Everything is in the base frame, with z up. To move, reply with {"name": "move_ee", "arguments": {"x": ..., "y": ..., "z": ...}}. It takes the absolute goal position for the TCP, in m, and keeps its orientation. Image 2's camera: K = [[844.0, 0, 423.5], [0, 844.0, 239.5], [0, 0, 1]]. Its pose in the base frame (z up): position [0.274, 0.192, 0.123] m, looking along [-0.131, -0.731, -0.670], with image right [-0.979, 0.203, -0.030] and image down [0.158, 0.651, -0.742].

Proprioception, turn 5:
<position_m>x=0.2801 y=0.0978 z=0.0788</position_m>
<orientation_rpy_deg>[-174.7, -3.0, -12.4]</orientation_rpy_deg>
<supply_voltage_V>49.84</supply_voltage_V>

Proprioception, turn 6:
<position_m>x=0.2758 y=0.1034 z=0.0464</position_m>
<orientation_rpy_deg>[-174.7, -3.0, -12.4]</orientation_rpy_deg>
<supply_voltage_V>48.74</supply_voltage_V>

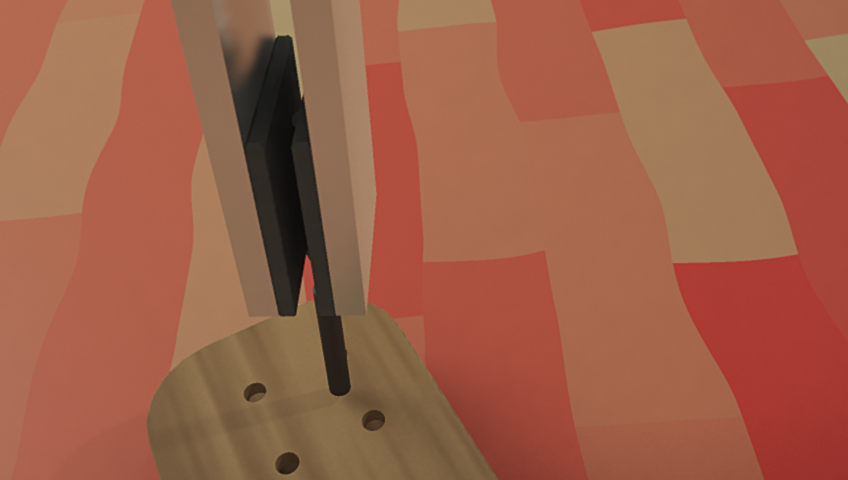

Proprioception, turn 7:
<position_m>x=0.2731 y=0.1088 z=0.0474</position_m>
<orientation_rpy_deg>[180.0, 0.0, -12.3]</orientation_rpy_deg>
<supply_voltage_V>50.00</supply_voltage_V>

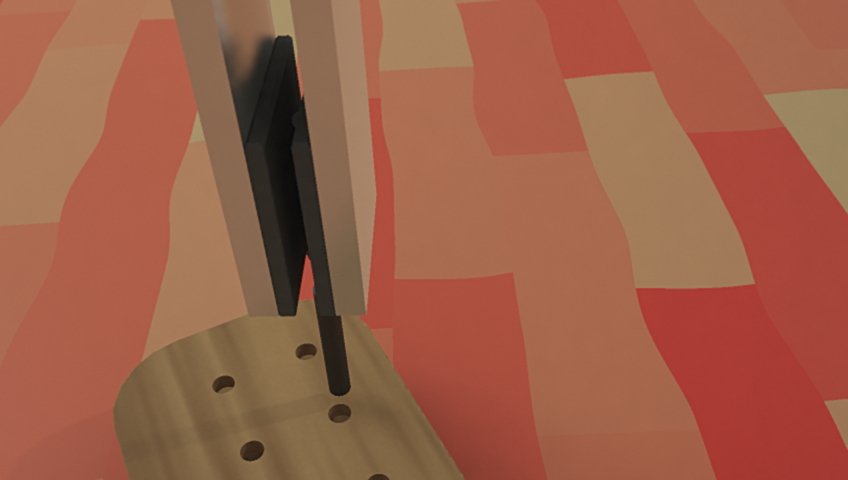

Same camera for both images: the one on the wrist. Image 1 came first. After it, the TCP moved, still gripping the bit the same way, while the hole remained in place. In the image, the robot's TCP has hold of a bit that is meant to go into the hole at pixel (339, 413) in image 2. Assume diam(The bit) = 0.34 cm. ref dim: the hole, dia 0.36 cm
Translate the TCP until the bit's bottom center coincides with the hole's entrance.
{"name": "move_ee", "arguments": {"x": 0.2738, "y": 0.1118, "z": 0.0453}}
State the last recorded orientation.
[180.0, 0.0, -12.3]
